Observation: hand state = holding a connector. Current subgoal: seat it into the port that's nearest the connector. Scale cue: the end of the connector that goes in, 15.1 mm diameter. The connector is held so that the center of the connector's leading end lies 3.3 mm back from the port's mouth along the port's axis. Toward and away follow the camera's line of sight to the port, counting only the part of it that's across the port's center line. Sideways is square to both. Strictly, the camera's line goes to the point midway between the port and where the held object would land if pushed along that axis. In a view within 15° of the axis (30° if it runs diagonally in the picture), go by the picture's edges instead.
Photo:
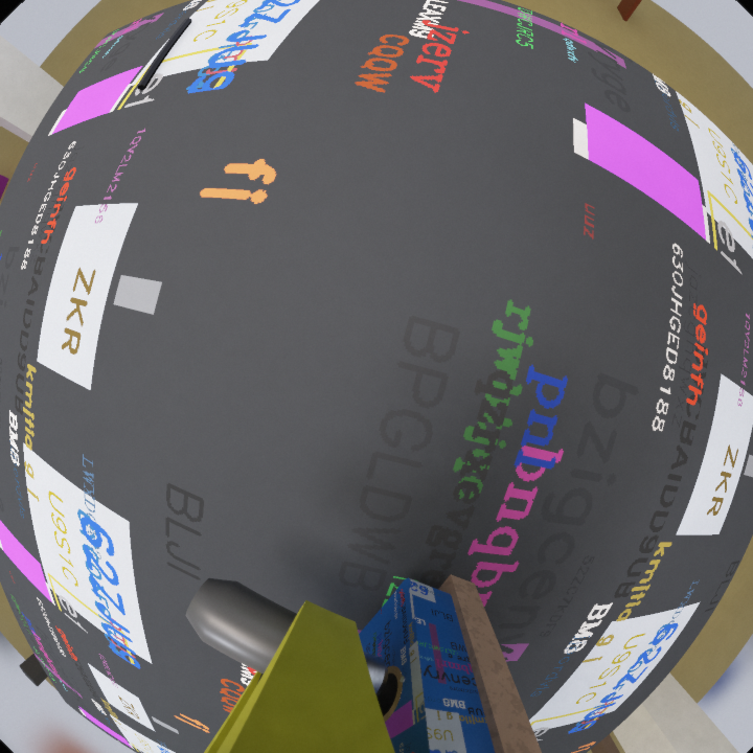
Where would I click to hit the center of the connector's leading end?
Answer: (378, 681)
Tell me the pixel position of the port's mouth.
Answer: (383, 695)
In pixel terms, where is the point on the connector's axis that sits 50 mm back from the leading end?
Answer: (214, 608)
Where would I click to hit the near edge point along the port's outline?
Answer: (395, 699)
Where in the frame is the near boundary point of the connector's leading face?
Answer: (386, 683)
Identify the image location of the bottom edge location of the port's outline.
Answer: (374, 718)
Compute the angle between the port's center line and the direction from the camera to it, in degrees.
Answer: 65.2°
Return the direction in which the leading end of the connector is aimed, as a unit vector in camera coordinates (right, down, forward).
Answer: [0.87, 0.49, 0.01]
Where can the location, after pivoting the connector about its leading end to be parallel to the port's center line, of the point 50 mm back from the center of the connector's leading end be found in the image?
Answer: (214, 608)
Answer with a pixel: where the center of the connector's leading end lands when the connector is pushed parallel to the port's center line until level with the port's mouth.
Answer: (388, 684)
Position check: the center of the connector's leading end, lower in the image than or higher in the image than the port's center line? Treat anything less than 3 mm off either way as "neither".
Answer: higher
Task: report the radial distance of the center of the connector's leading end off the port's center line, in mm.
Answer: 4.2 mm
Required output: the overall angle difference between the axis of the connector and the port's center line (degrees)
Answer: 0.0°
